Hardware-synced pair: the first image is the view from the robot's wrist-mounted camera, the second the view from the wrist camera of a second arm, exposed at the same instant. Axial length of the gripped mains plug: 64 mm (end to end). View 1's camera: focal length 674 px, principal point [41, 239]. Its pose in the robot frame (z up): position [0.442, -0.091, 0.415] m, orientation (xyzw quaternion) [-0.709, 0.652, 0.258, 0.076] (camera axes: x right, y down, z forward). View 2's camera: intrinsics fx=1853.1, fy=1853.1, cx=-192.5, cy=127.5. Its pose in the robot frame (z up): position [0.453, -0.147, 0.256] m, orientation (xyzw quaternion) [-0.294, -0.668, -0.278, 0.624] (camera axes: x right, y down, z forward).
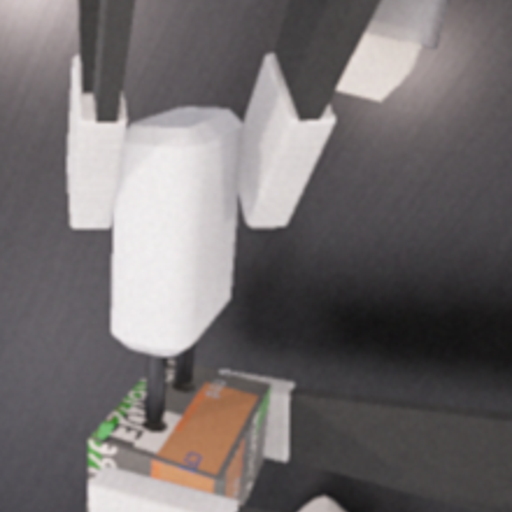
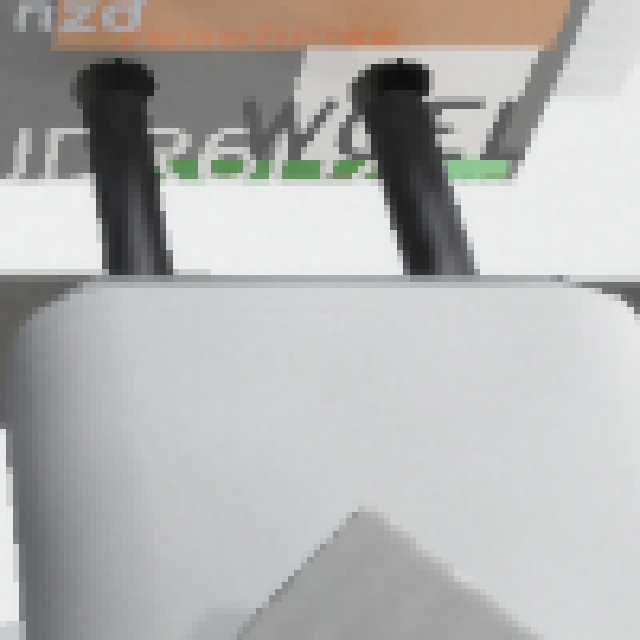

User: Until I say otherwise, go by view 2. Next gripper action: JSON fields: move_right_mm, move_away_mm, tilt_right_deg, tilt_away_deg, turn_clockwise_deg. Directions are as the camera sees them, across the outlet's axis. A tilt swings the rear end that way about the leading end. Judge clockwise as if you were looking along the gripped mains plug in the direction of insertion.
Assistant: {"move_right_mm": 0.1, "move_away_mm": -0.2, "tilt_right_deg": 0, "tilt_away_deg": 0, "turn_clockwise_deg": 0}

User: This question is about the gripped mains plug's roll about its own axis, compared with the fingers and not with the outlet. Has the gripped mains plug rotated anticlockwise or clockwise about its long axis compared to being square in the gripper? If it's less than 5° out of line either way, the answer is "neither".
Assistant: clockwise
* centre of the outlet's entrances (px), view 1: [170, 405]
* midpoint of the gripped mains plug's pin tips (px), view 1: [169, 399]
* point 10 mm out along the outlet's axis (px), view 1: [172, 366]
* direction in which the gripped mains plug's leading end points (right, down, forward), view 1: [0.01, 0.95, 0.31]
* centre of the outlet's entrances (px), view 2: [251, 88]
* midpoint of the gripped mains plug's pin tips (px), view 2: [253, 106]
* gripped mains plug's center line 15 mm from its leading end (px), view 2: [292, 282]
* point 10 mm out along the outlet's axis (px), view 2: [276, 199]
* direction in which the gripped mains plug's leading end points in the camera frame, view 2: [0.00, -0.74, 0.67]
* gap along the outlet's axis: 1.5 mm
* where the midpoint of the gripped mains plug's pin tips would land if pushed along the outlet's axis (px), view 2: [250, 90]
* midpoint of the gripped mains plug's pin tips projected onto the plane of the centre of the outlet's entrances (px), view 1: [169, 404]

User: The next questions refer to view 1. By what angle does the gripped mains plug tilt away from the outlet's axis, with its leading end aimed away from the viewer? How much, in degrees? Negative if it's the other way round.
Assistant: 0
